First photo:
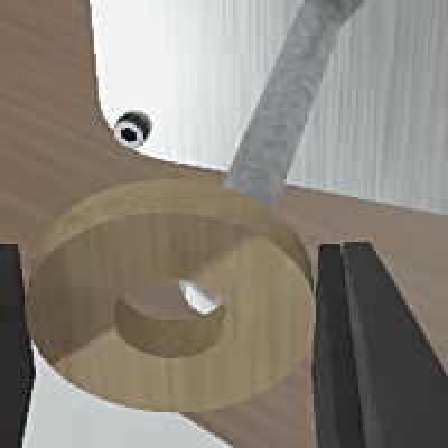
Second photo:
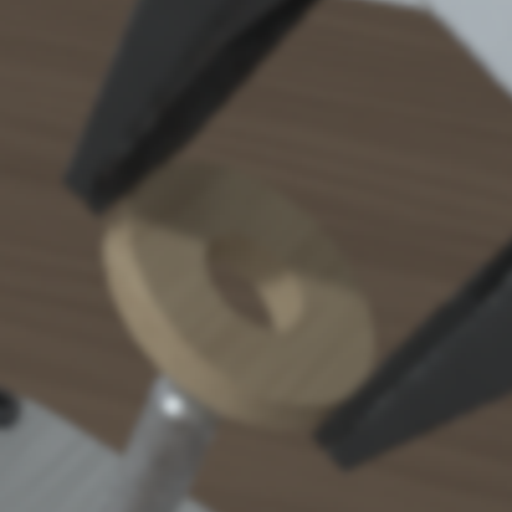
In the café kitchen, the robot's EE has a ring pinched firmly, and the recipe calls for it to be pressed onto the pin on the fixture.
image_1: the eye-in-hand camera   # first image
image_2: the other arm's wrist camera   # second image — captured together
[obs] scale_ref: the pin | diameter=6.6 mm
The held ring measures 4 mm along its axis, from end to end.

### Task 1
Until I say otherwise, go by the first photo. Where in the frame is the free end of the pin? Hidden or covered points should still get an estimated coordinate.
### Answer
[208, 298]

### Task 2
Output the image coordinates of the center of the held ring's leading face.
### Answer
[173, 282]

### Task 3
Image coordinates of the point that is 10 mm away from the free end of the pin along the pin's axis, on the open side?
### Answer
[174, 382]

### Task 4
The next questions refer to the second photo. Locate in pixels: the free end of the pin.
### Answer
[192, 390]

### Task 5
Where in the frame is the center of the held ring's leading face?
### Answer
[227, 308]

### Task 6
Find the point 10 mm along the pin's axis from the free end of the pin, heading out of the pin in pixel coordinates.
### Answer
[230, 305]

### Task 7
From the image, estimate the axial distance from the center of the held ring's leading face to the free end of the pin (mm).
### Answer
5 mm

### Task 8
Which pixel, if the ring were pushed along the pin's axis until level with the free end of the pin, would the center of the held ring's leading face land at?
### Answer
[209, 348]

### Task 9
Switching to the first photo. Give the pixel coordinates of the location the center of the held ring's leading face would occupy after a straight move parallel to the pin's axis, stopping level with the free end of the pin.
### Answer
[189, 245]

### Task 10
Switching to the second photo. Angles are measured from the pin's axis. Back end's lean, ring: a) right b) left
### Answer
a

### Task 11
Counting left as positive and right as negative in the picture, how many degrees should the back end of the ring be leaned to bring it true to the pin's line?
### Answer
16°

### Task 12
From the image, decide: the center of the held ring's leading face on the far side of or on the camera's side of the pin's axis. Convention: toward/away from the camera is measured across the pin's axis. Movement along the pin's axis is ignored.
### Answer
far side

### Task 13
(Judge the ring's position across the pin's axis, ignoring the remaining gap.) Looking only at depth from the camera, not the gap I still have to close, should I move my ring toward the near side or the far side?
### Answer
Toward the near side.

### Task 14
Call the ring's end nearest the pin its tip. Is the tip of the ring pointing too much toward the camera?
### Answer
No
